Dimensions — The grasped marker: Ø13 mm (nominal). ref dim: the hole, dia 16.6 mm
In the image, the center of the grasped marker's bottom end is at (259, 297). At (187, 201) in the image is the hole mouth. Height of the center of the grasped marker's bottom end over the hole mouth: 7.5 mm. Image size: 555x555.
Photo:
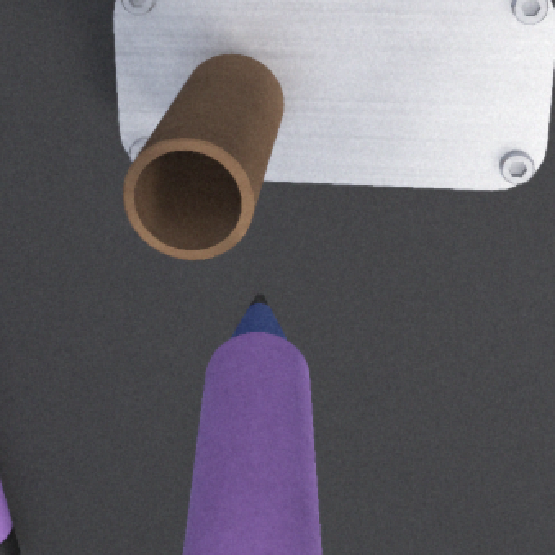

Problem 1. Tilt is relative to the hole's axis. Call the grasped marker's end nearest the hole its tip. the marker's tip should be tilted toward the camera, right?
yes
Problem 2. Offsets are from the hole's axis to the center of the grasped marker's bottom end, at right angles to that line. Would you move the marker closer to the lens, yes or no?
Yes
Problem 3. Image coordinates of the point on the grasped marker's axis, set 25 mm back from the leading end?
(257, 393)
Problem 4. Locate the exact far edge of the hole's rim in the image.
(172, 247)
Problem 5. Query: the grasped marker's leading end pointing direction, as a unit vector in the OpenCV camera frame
[-0.01, -0.25, 0.97]
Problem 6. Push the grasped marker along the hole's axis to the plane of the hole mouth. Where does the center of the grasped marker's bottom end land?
(265, 272)
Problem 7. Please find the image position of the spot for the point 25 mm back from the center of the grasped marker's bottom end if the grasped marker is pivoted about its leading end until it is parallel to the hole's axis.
(234, 402)
